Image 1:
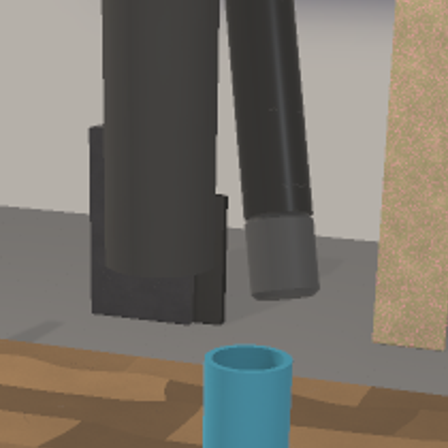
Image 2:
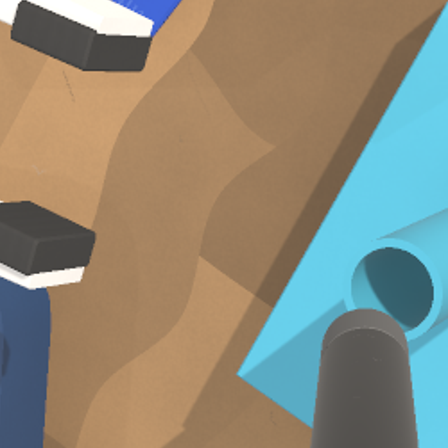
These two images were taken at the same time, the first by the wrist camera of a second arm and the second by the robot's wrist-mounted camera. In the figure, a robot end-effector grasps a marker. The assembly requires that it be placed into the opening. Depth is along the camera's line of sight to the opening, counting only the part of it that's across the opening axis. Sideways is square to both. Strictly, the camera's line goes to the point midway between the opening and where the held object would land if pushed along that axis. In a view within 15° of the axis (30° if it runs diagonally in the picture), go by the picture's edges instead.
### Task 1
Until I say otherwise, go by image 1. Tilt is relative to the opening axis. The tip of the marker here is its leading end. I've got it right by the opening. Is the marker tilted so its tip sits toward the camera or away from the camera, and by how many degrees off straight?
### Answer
Tip toward the camera, 20°
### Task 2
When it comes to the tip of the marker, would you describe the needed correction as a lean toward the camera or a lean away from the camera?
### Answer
Away
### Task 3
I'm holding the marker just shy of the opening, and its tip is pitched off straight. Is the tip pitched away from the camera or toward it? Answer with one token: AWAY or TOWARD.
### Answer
TOWARD
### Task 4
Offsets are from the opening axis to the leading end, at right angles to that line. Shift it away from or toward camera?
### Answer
Toward
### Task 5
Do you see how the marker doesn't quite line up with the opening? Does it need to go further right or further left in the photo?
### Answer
It needs to go further left.
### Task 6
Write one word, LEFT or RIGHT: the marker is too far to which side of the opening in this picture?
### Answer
RIGHT
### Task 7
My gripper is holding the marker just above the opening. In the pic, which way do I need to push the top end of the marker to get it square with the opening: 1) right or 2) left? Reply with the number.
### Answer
1
